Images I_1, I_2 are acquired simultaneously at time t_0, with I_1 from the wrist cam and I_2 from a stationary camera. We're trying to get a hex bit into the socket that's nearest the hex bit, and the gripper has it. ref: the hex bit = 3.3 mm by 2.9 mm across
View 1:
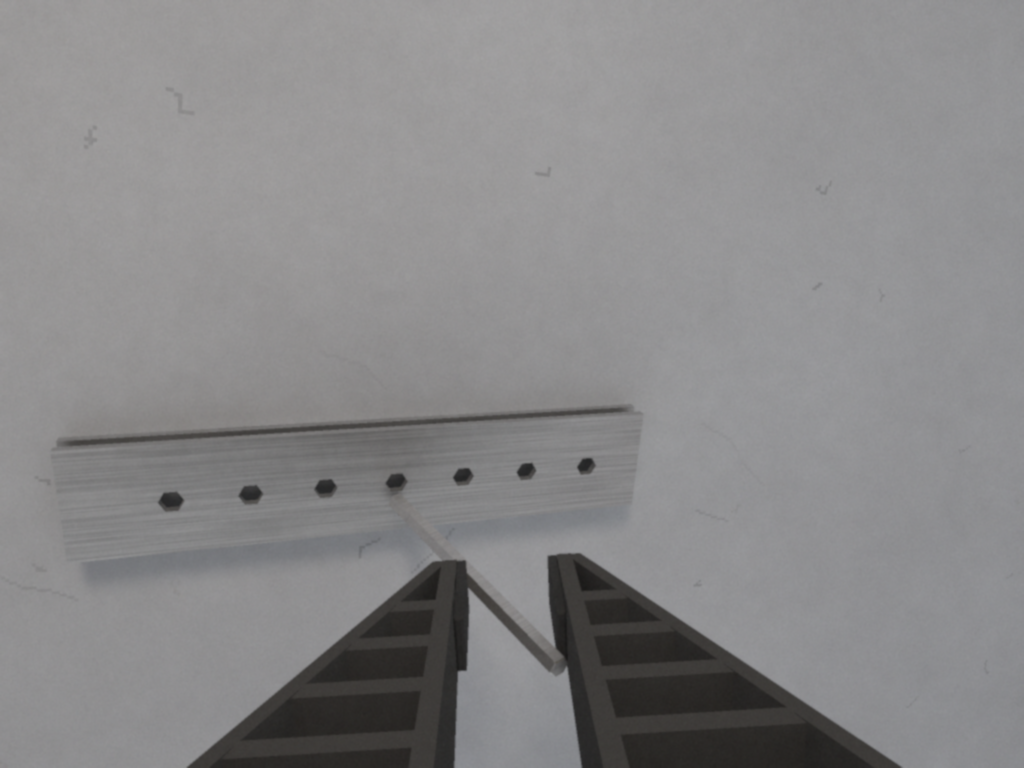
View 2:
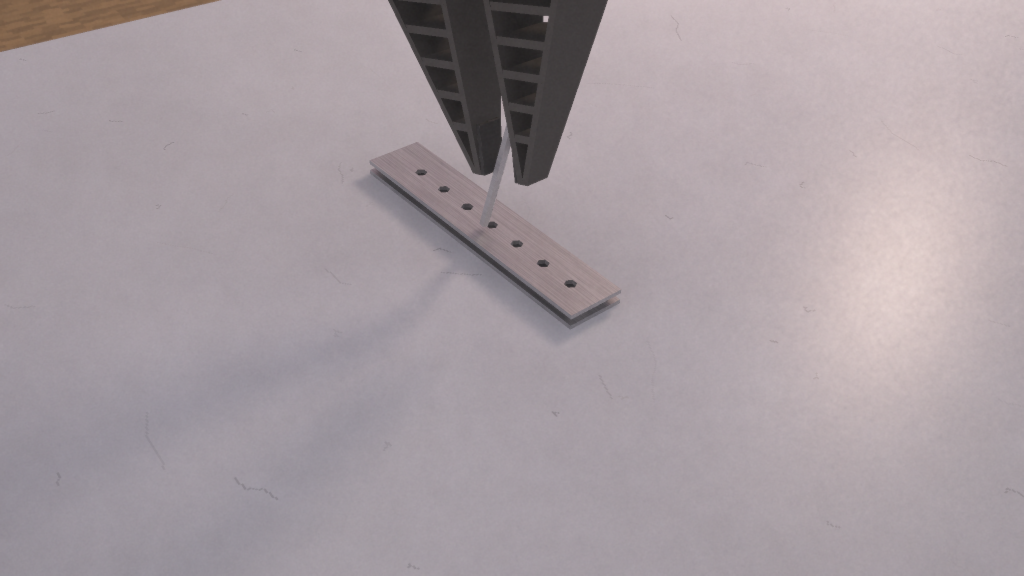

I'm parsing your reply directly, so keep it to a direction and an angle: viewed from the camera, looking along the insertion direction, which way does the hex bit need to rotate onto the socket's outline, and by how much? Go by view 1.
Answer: clockwise 6°
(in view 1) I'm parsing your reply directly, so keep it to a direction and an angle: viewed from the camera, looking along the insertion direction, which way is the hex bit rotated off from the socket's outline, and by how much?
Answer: counterclockwise 6°
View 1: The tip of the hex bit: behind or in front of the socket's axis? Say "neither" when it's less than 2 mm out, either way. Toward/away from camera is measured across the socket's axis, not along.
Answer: behind
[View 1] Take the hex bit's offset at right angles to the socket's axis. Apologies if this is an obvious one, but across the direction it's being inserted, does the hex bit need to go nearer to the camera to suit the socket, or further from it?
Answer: nearer
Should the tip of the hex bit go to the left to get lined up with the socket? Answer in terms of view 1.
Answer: no
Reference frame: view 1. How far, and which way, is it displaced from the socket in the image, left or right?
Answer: 1 mm left
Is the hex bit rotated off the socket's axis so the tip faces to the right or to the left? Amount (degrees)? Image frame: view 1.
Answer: 16° left
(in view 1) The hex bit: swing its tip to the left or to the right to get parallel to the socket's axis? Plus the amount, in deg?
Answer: 16° right
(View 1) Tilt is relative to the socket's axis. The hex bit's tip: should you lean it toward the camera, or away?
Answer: away
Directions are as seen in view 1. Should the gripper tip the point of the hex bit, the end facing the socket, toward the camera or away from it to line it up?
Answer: Away from it
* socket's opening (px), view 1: [396, 482]
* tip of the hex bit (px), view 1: [395, 500]
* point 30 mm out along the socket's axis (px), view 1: [430, 572]
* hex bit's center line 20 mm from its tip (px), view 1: [452, 558]
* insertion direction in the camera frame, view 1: [-0.31, -0.33, 0.89]
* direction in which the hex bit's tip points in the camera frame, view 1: [-0.58, -0.37, 0.72]
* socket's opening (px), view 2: [491, 224]
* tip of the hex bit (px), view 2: [484, 223]
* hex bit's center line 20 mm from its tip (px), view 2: [494, 185]
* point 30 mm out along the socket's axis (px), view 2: [494, 146]
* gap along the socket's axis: 2 mm
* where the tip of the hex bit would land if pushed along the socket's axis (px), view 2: [484, 227]
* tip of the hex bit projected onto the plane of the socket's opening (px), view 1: [394, 496]
